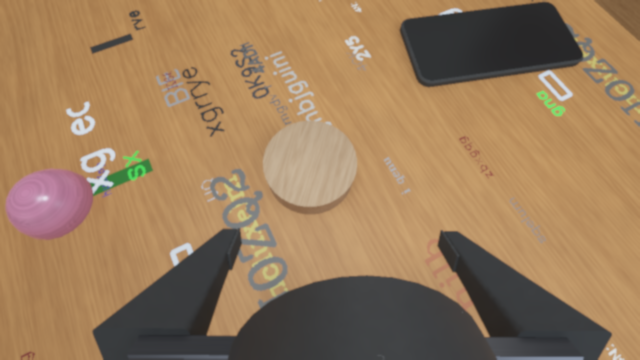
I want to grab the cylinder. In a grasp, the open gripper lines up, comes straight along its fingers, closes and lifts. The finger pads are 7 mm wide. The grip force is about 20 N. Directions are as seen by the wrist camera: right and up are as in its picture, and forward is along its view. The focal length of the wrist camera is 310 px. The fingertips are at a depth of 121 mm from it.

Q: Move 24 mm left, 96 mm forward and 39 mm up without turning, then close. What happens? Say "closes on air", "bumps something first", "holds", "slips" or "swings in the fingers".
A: bumps something first

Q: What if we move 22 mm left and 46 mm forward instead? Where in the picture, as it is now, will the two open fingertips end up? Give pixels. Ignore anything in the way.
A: (222, 220) and (365, 221)

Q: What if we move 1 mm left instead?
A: (238, 235) and (436, 237)

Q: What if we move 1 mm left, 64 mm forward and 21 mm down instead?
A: (266, 252) and (395, 253)

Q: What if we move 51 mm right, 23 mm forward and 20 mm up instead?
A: (363, 183) and (527, 185)
